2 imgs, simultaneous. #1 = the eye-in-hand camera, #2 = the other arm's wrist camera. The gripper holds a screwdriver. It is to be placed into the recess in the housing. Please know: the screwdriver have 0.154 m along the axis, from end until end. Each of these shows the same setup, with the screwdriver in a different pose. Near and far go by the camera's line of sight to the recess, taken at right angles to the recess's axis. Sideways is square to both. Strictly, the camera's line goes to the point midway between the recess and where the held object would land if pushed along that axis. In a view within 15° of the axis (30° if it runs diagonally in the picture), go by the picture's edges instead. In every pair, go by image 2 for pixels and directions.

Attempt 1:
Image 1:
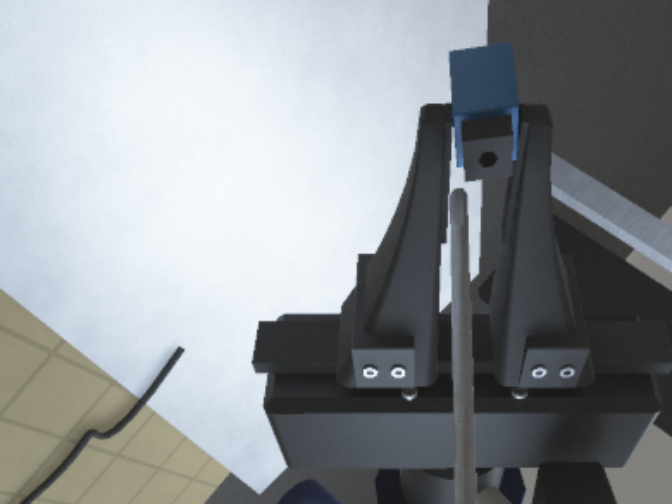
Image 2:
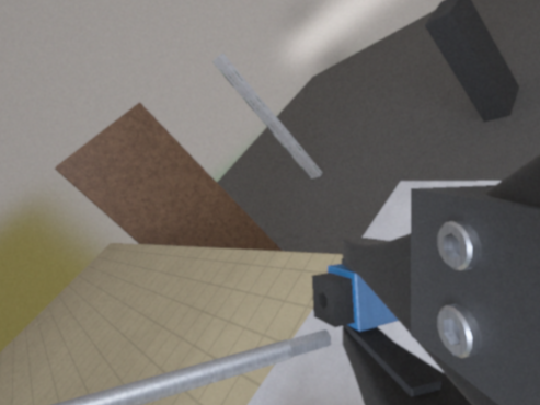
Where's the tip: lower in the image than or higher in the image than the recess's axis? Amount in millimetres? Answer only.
8.0 mm lower
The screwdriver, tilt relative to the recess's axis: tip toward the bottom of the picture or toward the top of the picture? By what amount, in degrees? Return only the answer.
1.3 deg up
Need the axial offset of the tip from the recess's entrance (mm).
2.5

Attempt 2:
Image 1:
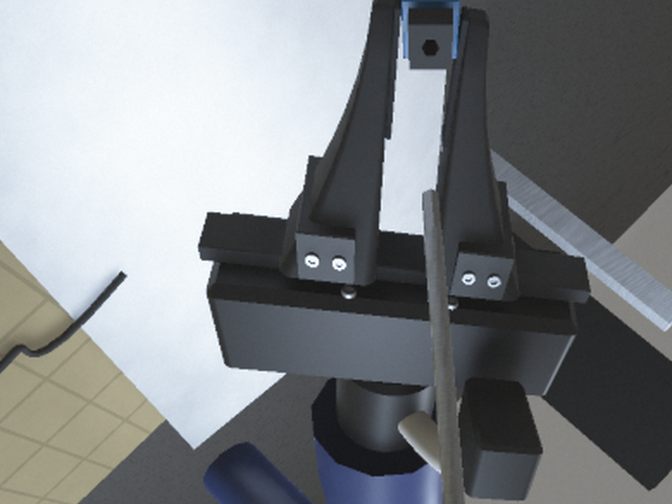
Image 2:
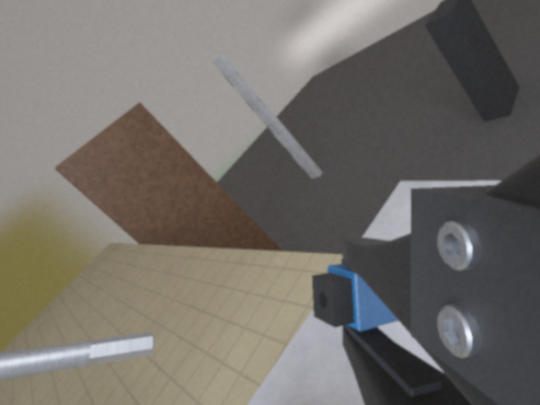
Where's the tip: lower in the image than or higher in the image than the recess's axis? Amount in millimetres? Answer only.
1.4 mm lower
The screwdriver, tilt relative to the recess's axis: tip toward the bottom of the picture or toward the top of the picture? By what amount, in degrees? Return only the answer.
3.3 deg down
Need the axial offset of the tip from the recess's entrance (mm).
39.3
